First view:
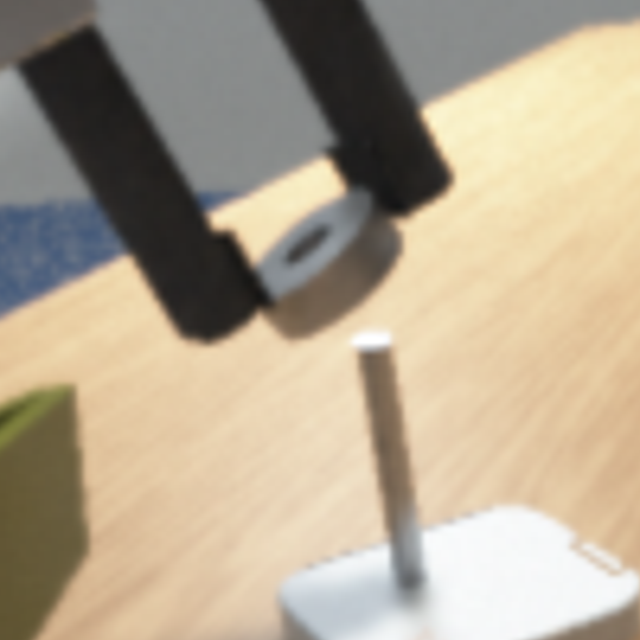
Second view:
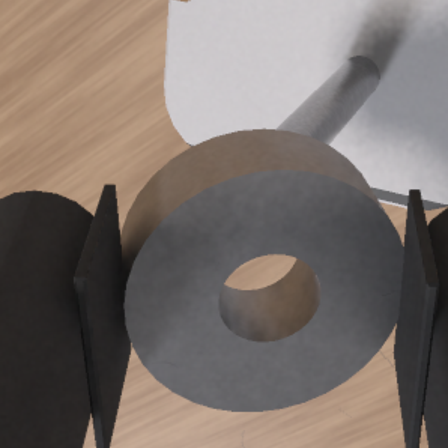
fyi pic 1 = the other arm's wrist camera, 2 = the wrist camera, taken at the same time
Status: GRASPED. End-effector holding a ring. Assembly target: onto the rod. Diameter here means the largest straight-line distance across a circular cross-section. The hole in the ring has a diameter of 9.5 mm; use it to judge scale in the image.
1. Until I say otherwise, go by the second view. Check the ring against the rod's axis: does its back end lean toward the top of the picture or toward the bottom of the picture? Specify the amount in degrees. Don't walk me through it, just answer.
5° down

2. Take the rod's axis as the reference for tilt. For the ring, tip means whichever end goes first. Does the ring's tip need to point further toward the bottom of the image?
Yes

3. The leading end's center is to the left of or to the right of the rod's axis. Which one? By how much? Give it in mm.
2.5 mm right

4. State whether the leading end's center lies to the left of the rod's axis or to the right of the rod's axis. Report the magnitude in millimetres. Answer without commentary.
2.5 mm right

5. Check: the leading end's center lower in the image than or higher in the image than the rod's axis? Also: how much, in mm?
3.1 mm lower

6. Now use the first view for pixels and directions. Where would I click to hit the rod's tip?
(373, 340)

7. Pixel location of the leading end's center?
(341, 284)

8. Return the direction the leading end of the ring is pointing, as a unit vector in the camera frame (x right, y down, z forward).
[0.58, 0.69, 0.43]

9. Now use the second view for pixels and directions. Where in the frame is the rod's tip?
(261, 182)

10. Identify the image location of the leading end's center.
(252, 249)

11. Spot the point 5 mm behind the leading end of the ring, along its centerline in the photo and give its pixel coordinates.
(262, 276)

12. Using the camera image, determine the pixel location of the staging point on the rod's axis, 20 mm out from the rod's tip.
(186, 263)

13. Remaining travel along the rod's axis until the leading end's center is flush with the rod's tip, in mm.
9.7 mm

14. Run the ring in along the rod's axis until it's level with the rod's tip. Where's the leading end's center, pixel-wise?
(283, 211)

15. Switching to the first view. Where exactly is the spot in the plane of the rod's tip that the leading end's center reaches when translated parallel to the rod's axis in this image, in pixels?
(350, 341)

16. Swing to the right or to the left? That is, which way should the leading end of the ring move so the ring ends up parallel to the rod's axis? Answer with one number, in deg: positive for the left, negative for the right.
29

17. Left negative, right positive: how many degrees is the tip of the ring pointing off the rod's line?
29°

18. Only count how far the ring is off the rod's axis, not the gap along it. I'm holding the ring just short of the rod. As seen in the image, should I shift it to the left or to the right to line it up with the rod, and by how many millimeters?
To the right, 3.6 mm

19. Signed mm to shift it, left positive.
-3.6 mm
